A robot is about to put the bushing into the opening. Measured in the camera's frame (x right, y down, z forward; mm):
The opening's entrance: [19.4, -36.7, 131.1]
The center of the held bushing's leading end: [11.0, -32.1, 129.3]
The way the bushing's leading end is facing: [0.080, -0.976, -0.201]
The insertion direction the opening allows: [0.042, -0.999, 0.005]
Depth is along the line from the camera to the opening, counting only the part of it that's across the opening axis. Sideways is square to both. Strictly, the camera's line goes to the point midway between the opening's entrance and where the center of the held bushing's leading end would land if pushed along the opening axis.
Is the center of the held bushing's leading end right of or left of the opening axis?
left

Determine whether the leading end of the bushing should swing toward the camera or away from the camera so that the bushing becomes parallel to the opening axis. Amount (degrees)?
away, 12°

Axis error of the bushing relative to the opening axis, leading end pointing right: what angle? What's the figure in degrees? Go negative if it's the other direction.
3

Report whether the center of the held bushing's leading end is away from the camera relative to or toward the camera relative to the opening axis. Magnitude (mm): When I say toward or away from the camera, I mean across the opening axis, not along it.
toward, 2.7 mm
